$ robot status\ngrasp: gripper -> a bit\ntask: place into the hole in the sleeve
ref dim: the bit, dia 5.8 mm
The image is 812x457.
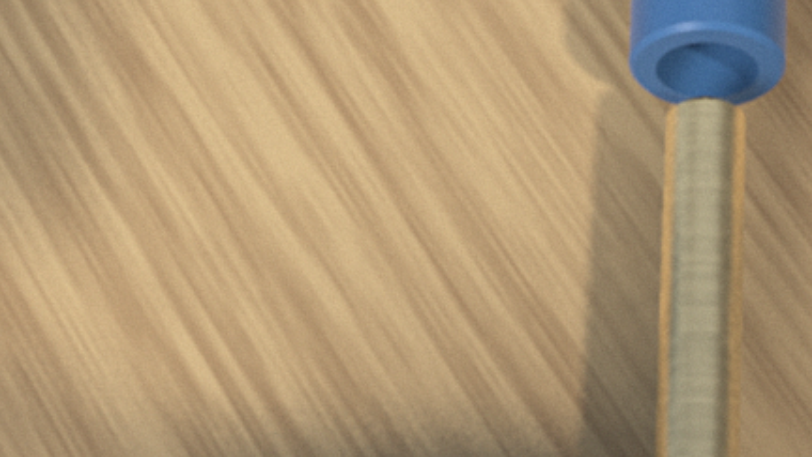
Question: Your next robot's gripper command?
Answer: Move the bit 0.7 mm away from the viewer. Then guide it straight in.
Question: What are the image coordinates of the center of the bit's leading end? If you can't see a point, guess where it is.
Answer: (706, 112)
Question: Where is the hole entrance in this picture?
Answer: (707, 71)
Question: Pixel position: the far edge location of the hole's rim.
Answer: (706, 97)
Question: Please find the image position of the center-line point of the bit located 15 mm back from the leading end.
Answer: (701, 304)
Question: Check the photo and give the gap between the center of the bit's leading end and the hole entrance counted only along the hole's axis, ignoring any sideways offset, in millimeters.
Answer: 3.8
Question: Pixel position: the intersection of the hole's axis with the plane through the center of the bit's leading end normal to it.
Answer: (706, 117)
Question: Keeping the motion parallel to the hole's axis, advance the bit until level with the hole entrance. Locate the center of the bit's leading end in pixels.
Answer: (707, 65)
